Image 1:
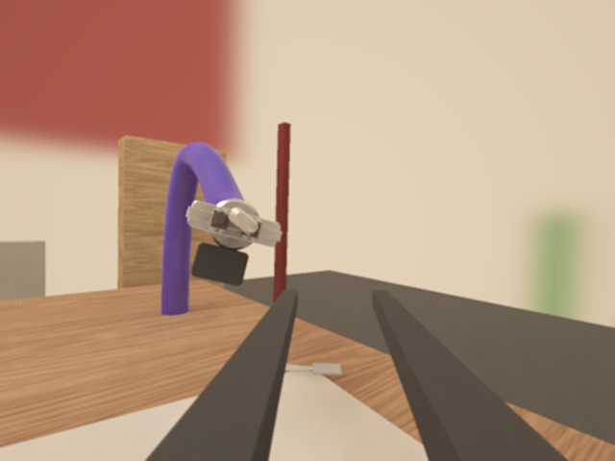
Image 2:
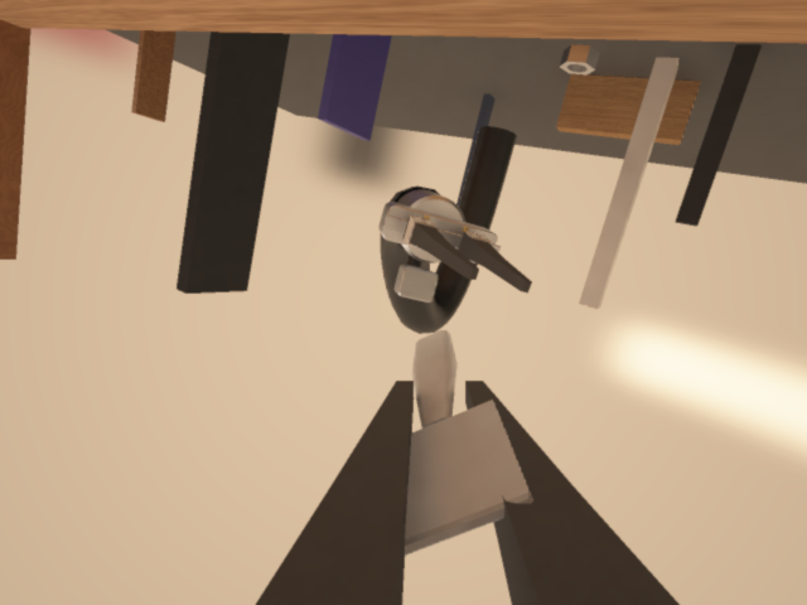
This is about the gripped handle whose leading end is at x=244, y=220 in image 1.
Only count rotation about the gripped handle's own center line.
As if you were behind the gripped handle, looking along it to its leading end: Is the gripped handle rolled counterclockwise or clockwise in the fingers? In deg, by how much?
24 deg counterclockwise
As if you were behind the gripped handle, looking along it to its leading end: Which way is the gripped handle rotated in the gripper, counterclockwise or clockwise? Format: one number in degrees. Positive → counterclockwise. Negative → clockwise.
24
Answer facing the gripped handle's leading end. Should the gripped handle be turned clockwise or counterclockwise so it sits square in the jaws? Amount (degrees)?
24 deg counterclockwise
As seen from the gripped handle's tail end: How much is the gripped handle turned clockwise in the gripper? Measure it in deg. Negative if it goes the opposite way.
-24
